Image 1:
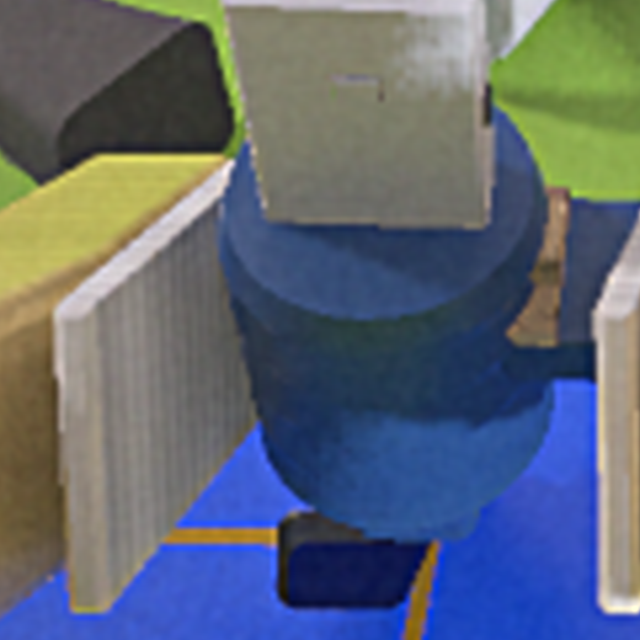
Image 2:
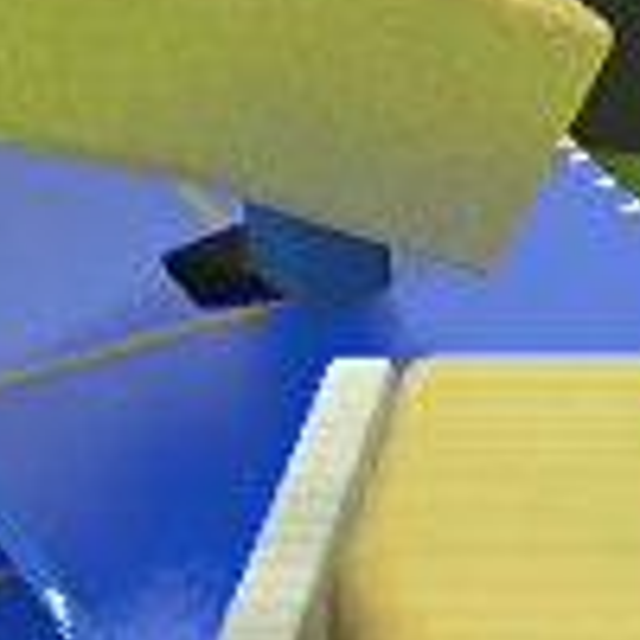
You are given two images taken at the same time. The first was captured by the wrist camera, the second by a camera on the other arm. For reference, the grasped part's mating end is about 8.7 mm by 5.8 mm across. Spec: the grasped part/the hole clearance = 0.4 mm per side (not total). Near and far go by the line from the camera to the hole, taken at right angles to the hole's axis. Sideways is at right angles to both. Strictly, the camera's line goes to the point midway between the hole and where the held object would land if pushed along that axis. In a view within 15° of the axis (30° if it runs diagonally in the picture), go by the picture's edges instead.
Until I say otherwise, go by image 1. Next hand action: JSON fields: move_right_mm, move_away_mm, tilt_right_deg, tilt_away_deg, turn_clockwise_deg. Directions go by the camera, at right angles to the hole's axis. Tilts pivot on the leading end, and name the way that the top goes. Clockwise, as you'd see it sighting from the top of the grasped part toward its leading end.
{"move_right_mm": -4.8, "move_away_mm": -2.2, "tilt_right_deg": -2, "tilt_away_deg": 8, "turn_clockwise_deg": 2}
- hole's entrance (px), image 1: (350, 558)
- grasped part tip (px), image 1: (421, 498)
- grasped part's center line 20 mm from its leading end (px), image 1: (399, 331)
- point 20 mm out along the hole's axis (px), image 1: (297, 355)
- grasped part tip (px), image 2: (319, 269)
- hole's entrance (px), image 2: (233, 269)
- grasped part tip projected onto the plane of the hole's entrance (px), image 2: (320, 280)
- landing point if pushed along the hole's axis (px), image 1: (422, 504)
